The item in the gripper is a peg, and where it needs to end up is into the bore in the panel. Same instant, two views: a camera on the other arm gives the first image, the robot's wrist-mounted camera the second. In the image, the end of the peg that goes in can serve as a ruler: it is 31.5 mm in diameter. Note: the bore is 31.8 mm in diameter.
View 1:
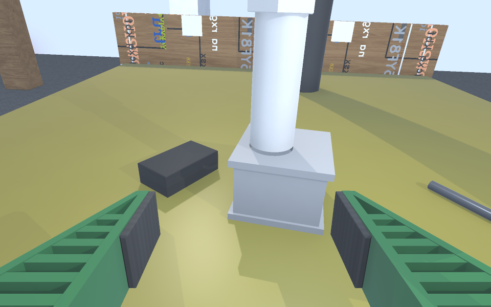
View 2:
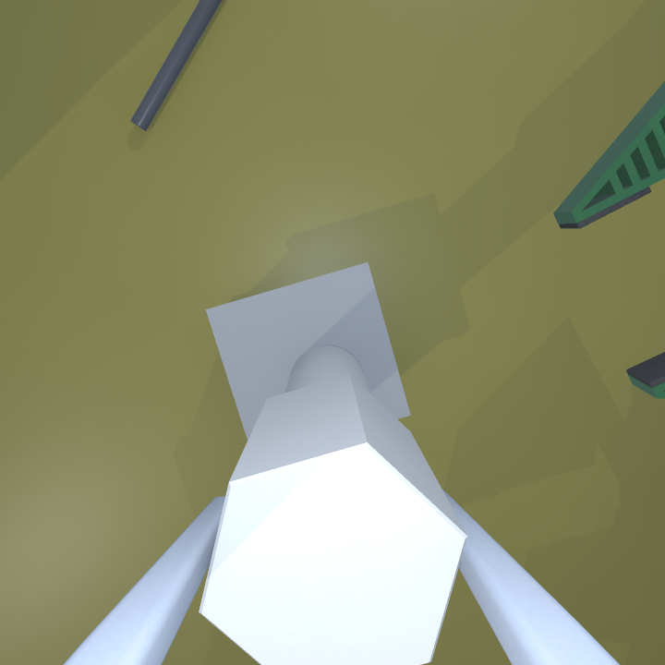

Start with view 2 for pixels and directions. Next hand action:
It's lined up and straight, so push it straight in.
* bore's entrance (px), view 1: [271, 145]
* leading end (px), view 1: [271, 142]
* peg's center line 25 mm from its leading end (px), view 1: [274, 109]
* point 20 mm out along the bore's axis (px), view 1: [273, 119]
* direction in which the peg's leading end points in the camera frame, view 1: [-0.03, 0.89, 0.45]
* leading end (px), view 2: [327, 383]
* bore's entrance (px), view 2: [327, 381]
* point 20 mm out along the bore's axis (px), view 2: [327, 392]
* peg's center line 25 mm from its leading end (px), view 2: [327, 397]
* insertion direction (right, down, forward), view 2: [-0.02, -0.11, 0.99]
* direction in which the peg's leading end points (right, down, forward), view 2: [-0.02, -0.12, 0.99]
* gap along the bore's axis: 3 mm
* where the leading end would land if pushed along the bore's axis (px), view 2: [327, 381]
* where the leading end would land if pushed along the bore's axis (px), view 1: [271, 145]
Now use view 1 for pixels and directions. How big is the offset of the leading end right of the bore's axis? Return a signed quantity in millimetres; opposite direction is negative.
0
